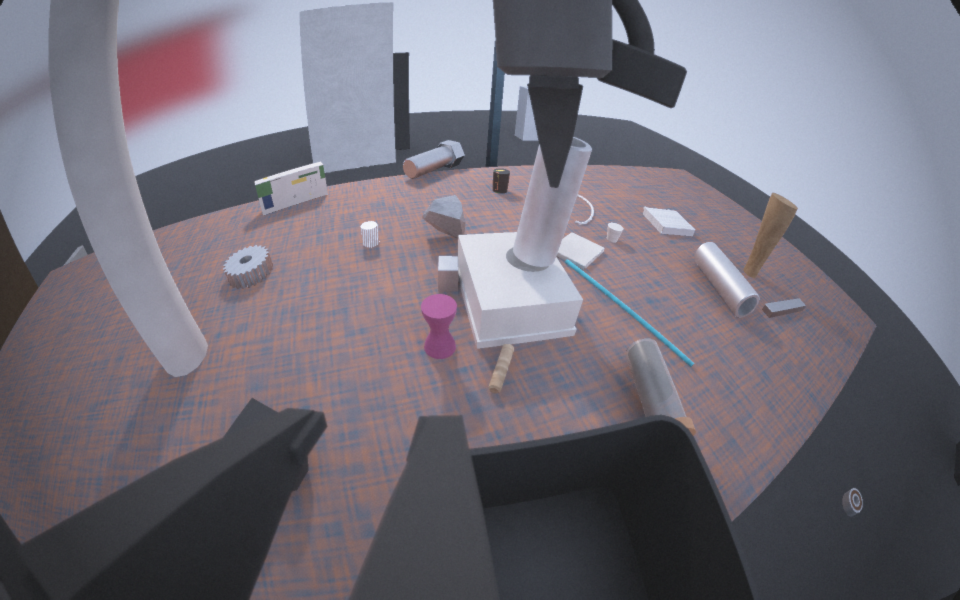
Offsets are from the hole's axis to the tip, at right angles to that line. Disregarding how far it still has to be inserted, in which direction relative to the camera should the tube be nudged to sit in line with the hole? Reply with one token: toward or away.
away
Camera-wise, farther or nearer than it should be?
Nearer
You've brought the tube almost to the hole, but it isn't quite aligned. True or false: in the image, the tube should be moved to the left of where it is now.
True
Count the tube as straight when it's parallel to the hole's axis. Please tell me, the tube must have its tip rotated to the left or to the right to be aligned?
To the right.
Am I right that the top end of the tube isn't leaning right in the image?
No
